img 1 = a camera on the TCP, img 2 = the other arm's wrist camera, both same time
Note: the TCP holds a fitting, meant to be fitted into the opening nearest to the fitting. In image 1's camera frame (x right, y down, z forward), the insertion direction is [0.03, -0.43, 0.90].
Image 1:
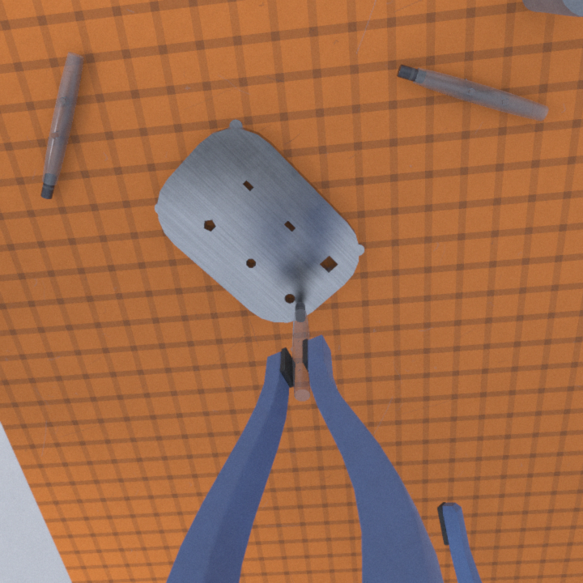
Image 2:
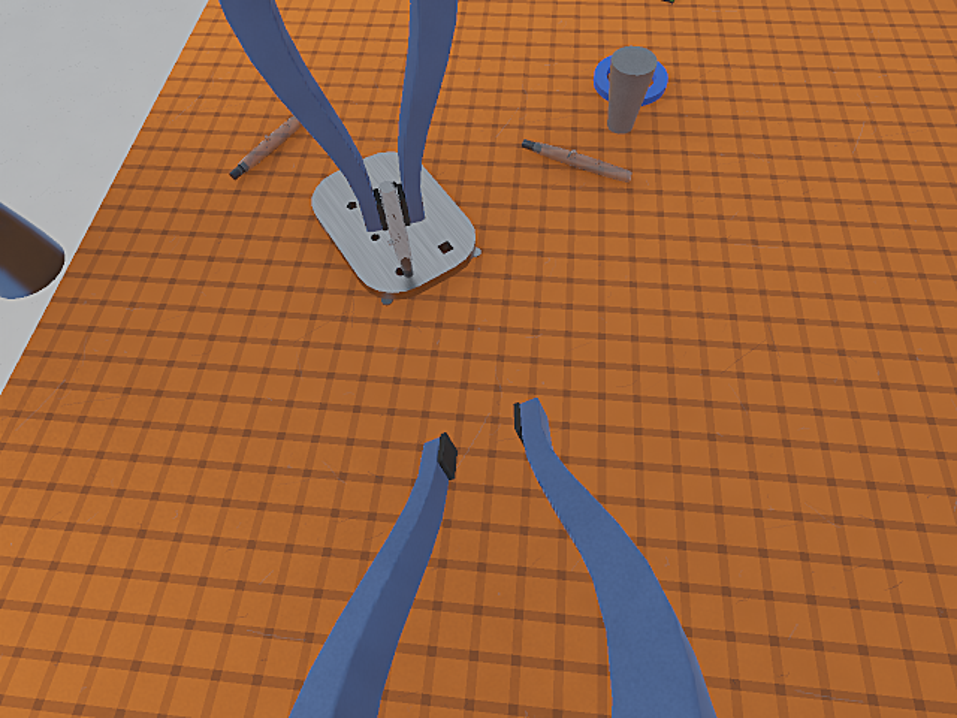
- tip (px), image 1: [300, 306]
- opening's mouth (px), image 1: [289, 298]
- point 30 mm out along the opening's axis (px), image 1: [287, 333]
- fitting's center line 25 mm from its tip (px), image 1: [301, 340]
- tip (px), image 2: [408, 273]
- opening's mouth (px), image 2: [400, 271]
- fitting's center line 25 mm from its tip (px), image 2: [400, 239]
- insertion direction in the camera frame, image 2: [0.03, 0.48, 0.88]
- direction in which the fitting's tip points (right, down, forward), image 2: [0.03, 0.40, 0.91]
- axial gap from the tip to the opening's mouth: 2 mm
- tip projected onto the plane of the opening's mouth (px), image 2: [409, 277]
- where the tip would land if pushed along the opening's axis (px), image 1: [300, 303]
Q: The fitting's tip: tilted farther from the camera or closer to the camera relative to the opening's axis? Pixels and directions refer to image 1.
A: closer
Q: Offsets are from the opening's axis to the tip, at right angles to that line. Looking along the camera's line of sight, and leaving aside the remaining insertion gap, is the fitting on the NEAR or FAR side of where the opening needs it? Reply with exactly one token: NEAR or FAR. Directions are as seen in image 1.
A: FAR
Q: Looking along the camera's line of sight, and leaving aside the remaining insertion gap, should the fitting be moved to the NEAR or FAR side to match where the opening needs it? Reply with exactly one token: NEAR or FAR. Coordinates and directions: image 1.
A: NEAR
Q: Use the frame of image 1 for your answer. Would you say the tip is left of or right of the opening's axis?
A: right
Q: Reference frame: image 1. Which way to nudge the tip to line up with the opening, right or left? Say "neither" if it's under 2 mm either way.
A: left
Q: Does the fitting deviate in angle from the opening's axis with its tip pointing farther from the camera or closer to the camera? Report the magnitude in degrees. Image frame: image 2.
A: 5° farther
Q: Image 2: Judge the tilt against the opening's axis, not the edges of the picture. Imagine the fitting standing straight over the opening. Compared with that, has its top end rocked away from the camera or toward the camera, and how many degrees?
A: Toward the camera, 5 degrees.
